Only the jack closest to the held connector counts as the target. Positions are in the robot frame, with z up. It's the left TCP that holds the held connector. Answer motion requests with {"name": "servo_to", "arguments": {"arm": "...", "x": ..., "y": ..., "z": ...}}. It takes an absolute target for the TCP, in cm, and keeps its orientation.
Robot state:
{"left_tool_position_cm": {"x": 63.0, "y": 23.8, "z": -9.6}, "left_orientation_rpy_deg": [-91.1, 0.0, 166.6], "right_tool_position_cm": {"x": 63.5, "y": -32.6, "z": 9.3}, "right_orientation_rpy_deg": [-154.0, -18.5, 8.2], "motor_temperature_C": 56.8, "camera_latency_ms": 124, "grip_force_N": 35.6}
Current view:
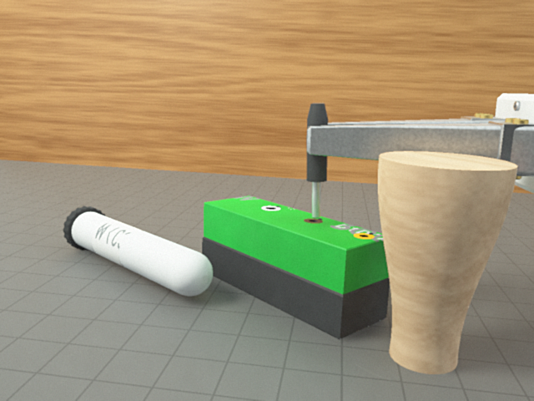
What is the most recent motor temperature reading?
56.8 C
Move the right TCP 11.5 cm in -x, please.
{"name": "servo_to", "arguments": {"arm": "right", "x": 52.0, "y": -32.6, "z": 9.3}}
